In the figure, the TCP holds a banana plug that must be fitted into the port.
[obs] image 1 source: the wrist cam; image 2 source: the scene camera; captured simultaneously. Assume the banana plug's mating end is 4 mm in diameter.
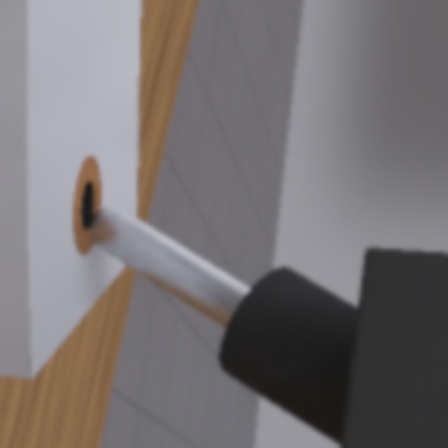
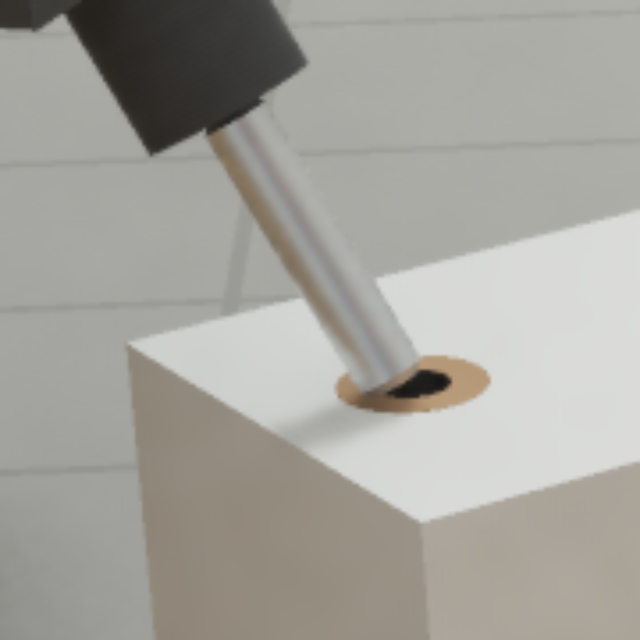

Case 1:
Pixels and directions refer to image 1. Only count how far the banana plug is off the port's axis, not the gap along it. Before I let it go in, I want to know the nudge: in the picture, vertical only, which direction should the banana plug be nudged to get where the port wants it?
Up
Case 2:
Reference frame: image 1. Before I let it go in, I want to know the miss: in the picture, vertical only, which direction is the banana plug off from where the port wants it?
Down
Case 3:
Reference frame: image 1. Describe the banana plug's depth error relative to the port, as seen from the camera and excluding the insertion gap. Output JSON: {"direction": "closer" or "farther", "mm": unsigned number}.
{"direction": "farther", "mm": 2}
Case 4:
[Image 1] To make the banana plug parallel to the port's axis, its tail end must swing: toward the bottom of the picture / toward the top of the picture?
up
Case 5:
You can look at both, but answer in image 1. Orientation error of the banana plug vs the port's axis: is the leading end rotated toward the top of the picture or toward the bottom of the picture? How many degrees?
23.3° up
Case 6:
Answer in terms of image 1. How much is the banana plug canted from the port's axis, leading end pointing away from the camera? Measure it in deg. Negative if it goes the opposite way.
19.8
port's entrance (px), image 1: (87, 205)
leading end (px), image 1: (100, 221)
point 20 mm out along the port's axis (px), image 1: (314, 224)
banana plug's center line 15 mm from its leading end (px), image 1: (230, 303)
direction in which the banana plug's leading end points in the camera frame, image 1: [-0.83, -0.40, 0.38]
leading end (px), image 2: (396, 384)
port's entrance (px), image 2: (412, 384)
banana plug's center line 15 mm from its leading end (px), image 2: (257, 155)
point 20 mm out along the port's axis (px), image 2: (387, 50)
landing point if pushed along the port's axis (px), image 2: (397, 397)
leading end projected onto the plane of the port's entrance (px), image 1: (91, 220)
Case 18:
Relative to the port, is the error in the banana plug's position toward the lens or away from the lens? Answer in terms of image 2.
Toward the lens
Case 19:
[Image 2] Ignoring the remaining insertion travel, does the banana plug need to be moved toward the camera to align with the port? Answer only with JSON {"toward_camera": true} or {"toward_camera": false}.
{"toward_camera": false}
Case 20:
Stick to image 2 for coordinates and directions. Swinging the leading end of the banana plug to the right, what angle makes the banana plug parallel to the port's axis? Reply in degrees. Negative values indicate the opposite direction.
-26.7
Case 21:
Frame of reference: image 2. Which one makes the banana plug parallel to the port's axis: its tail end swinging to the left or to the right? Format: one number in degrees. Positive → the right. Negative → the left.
26.7
